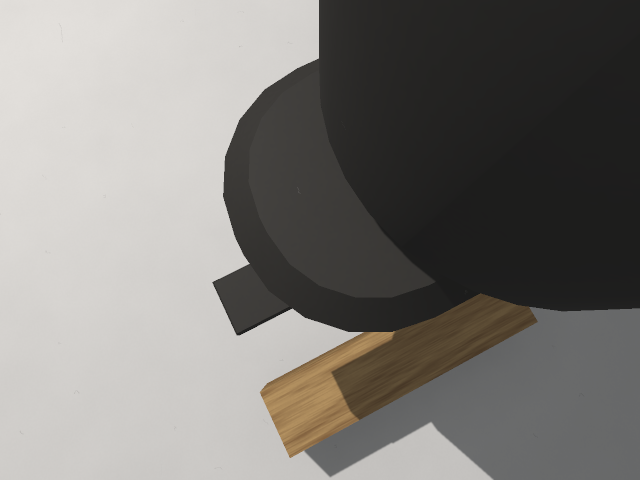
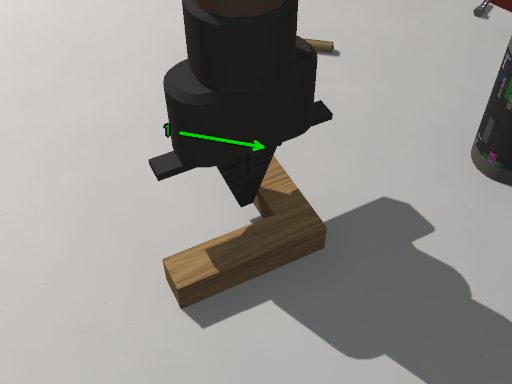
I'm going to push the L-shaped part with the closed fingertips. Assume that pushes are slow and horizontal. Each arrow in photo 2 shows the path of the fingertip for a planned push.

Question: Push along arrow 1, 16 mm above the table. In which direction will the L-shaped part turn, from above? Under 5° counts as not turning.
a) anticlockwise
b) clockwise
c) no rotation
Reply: b

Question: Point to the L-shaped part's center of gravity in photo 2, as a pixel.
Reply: (253, 215)
